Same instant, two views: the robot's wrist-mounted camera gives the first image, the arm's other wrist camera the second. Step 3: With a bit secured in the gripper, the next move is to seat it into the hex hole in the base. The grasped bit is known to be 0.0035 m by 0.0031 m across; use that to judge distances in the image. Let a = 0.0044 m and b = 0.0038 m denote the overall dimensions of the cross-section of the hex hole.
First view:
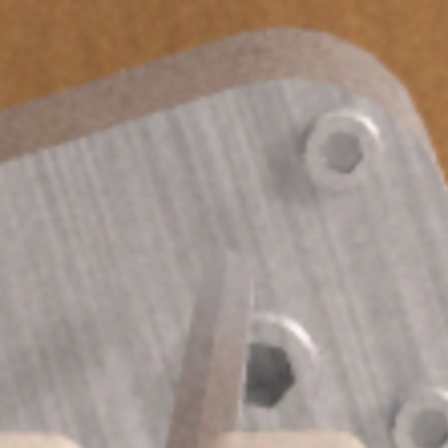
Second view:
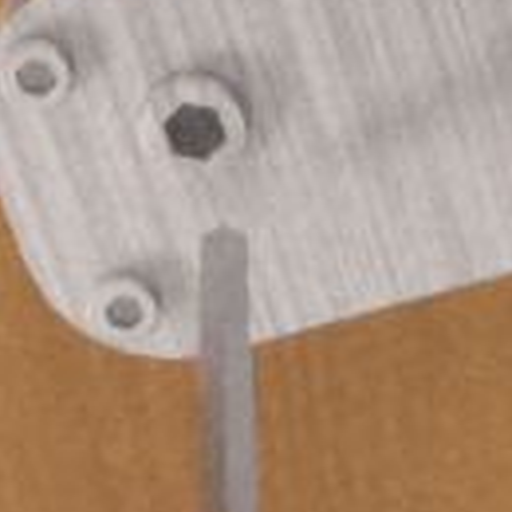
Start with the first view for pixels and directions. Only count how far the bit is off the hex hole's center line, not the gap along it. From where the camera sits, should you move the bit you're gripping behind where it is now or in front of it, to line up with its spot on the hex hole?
Behind
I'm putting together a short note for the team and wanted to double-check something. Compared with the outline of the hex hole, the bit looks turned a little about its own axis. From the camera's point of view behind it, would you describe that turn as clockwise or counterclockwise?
Clockwise
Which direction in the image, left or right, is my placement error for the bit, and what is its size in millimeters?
Left, 1.8 mm
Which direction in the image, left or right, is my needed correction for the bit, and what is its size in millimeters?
Right, 1.8 mm
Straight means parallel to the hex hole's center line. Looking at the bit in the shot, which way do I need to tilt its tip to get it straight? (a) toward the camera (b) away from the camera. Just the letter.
a
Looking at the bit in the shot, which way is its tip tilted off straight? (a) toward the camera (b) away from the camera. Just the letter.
b
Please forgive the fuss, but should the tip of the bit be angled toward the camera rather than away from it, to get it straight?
Yes
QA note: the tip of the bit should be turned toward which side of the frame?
Left
